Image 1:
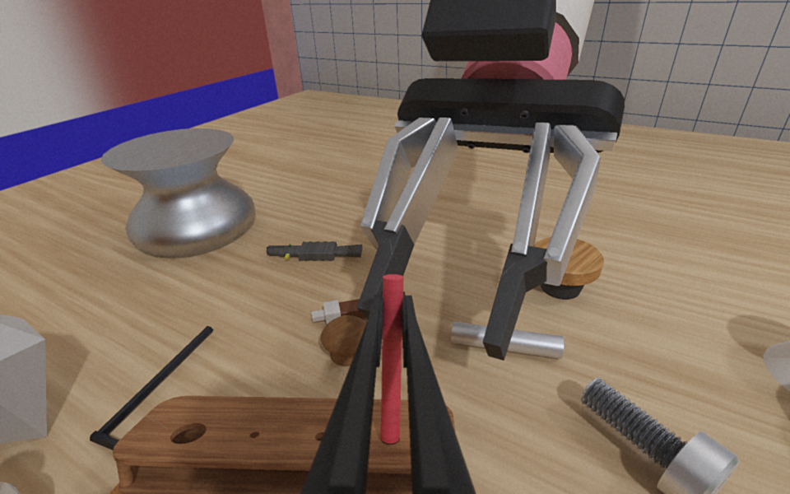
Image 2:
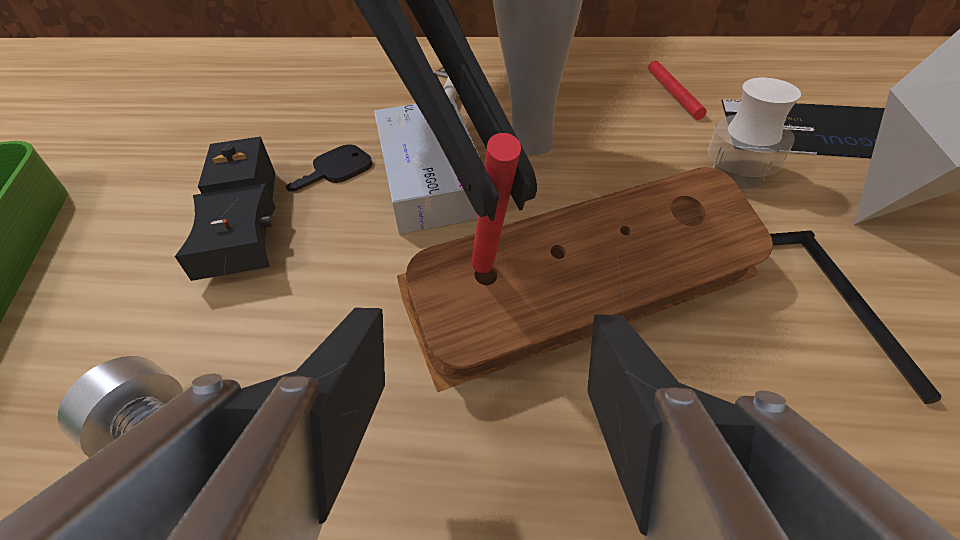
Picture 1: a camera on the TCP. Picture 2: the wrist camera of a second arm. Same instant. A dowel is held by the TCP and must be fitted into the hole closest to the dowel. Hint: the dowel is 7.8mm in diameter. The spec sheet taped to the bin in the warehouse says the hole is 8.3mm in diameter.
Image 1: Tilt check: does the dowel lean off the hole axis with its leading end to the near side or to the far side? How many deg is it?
near side, 1°

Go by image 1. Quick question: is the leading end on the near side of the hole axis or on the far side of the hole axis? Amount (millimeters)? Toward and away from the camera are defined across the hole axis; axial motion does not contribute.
near side, 3.5 mm

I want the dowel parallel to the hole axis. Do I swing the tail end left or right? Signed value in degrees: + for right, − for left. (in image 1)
-2

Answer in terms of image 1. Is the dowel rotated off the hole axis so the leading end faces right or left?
left
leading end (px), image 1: x=390, y=437
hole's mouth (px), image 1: x=390, y=438
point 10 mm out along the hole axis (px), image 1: x=389, y=416
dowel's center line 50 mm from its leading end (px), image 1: x=392, y=319
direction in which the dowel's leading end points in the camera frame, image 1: [-0.02, 0.98, 0.18]
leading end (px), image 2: x=482, y=262
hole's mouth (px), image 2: x=486, y=274
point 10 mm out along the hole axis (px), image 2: x=489, y=262
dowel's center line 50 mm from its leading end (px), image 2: x=496, y=186
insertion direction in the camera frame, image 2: [-0.09, 0.42, 0.90]
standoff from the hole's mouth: 3.0 mm
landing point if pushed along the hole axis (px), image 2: x=481, y=266
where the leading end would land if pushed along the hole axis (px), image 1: x=390, y=443
